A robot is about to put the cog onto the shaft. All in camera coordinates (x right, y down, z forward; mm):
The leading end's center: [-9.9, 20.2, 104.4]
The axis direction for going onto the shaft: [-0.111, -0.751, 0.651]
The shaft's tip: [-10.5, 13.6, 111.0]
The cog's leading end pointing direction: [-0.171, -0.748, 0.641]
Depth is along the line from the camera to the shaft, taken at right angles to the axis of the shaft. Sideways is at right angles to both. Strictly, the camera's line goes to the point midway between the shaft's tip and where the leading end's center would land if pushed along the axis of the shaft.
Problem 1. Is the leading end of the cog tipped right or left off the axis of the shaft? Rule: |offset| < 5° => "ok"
ok
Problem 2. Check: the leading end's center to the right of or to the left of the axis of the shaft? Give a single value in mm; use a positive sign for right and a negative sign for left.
0
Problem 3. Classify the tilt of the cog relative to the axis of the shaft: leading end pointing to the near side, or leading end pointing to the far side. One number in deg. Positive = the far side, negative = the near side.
0
